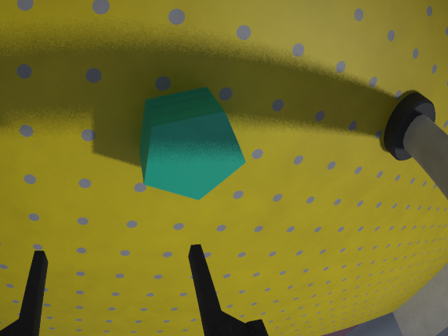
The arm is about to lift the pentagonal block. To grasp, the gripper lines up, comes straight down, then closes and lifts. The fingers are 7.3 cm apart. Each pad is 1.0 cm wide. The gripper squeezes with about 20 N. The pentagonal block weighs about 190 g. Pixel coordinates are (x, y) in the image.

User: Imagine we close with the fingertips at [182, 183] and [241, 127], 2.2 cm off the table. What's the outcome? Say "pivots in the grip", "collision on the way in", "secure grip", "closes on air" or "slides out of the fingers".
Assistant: secure grip
